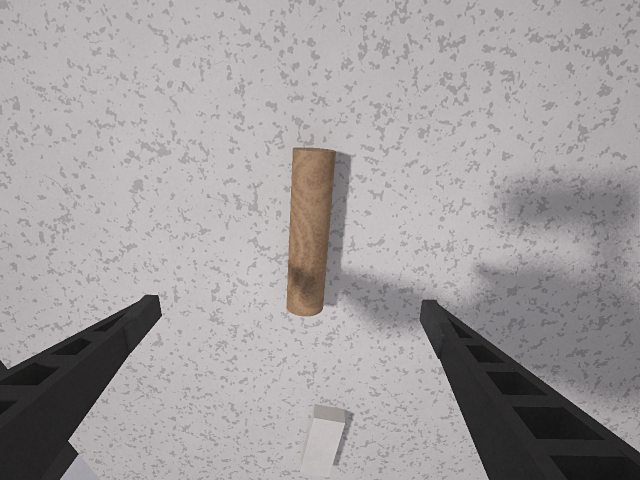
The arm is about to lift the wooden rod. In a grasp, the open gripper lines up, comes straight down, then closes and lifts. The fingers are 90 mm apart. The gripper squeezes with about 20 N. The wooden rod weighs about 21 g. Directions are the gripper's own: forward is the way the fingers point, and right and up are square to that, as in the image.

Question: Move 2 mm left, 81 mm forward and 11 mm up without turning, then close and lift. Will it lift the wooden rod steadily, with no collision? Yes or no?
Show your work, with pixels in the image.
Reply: Open fingertips: [220, 213] and [380, 216]
Their height above the table: 4 mm
Way in: clear.
The fingers overlap it by 18 mm from their tips.
Width at the pads: 21 mm
Once gripped, the pads press on it head-on.
Weight: about 21 g
Center of mass: [309, 234], 9 mm horizontally from the middle of where it's gripped
The pads can hold that.
Answer: Yes

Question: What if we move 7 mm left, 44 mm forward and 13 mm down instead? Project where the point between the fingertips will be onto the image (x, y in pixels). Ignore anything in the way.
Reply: [285, 283]

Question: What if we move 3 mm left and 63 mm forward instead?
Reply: [295, 244]

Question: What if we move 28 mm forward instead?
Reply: [296, 273]

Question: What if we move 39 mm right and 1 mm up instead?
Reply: [404, 307]

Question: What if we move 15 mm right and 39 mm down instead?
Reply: [330, 396]

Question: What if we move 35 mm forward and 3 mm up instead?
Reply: [297, 259]

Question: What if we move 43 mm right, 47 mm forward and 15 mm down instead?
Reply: [386, 285]

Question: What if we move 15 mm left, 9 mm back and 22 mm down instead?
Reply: [245, 376]
